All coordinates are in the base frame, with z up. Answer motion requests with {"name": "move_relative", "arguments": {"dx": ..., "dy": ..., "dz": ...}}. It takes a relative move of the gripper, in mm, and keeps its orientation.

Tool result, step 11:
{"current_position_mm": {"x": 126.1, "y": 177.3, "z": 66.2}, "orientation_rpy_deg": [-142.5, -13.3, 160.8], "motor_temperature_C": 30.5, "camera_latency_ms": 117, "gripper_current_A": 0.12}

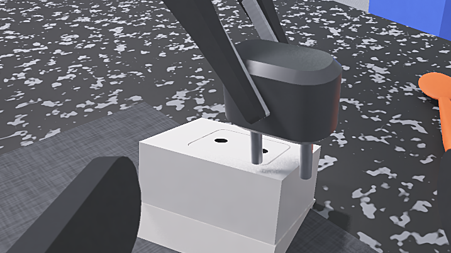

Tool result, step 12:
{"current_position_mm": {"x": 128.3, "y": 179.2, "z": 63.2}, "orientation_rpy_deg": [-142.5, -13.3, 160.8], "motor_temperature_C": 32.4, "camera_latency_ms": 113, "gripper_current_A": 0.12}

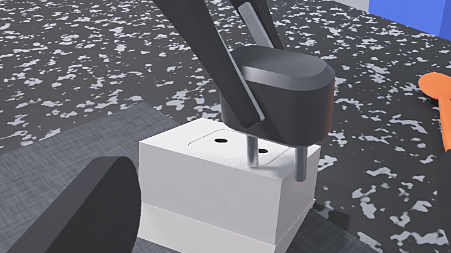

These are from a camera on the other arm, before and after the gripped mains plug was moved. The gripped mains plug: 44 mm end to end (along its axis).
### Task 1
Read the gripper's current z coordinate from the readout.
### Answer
63.2

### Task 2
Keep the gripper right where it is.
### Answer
{"name": "move_relative", "arguments": {"dx": 0.0, "dy": 0.0, "dz": 0.0}}

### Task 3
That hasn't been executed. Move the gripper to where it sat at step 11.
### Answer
{"name": "move_relative", "arguments": {"dx": -2.2, "dy": -1.9, "dz": 3.0}}
